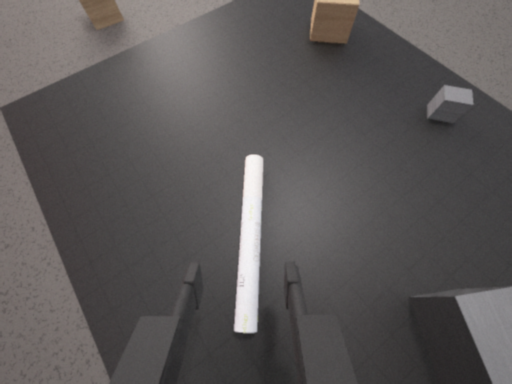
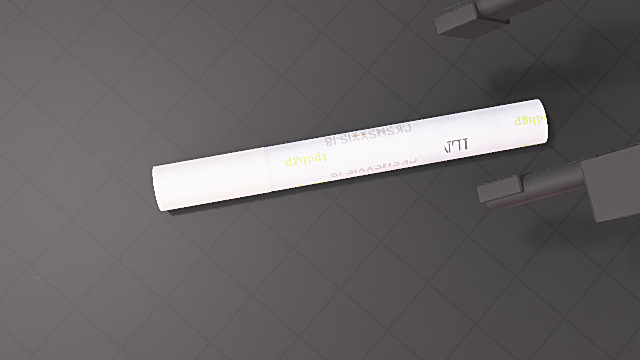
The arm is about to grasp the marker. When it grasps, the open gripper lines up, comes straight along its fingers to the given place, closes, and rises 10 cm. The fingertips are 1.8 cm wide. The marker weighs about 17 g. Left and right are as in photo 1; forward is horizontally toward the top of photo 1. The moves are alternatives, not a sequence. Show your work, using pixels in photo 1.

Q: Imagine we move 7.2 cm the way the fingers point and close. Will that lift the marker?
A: Open fingertips: (219, 211) and (275, 210)
Their height above the table: 1.2 cm
Way in: clear.
The fingers overlap it by 1.7 cm from their tips.
Width at the pads: 1.5 cm
Once gripped, the pads press on it head-on.
Weight: about 17 g
Center of mass: (250, 233)
The pads can hold that.
Answer: Yes.

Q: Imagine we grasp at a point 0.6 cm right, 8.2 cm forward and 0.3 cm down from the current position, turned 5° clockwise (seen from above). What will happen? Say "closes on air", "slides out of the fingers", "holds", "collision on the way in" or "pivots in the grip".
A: Open fingertips: (221, 153) and (287, 157)
Their height above the table: 5.5 cm
Way in: clear.
Between the pads: nothing. They close 4.3 cm to the side of it.
Answer: closes on air

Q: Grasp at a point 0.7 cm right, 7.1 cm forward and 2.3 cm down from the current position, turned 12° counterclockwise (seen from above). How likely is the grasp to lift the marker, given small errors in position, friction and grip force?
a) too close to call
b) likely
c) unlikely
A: Open fingertips: (225, 186) and (285, 175)
Their height above the table: 3.6 cm
Way in: clear.
Between the pads: nothing. They close 1.6 cm to the side of it.
Answer: c

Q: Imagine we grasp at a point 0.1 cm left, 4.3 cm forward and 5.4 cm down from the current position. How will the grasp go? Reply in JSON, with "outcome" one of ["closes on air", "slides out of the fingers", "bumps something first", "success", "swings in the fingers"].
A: Open fingertips: (218, 228) and (274, 227)
Their height above the table: 0.4 cm
Way in: a finger hits the table at (280, 241).
Answer: {"outcome": "bumps something first"}
